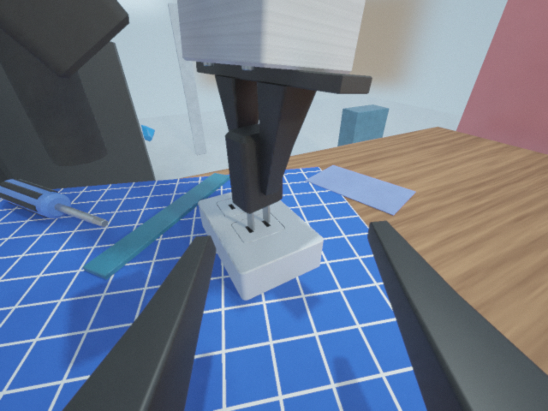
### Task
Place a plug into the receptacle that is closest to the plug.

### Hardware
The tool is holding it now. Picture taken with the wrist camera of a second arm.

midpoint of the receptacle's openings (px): (257, 226)
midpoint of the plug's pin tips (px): (259, 224)
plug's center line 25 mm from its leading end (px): (257, 192)
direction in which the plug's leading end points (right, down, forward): [0.01, 0.83, 0.55]
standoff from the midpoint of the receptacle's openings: 1 mm
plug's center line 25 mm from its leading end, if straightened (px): (257, 192)
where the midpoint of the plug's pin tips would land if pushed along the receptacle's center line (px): (259, 225)
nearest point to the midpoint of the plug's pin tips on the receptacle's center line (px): (257, 225)

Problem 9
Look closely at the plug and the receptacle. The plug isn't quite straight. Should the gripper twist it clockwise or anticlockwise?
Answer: clockwise

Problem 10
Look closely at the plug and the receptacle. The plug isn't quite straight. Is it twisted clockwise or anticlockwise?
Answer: anticlockwise

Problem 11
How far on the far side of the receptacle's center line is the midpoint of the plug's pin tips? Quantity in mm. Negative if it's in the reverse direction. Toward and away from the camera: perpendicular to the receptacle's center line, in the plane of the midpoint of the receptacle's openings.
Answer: 0

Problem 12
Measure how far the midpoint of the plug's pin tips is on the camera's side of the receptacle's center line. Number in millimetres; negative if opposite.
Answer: 0
